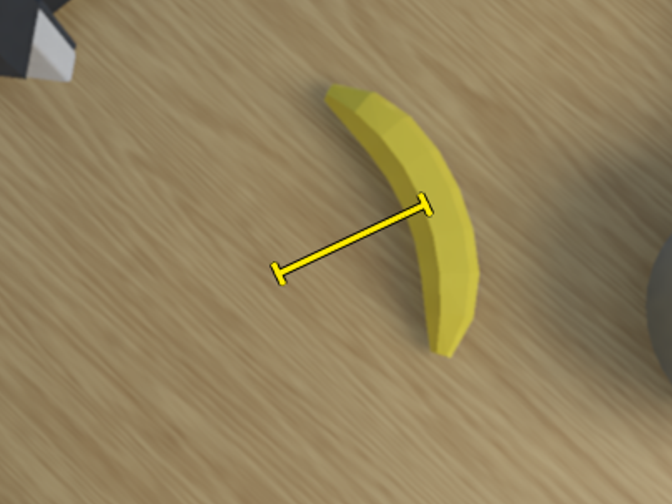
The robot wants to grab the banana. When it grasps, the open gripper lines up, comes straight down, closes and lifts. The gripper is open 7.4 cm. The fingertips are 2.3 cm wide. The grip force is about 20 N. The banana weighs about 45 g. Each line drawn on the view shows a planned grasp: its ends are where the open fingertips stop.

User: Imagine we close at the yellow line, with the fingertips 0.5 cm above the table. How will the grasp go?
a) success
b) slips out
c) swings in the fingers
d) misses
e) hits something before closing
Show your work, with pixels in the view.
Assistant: Open fingertips: (278, 273) and (425, 204)
Way in: a finger hits the banana at (433, 194).
Answer: e
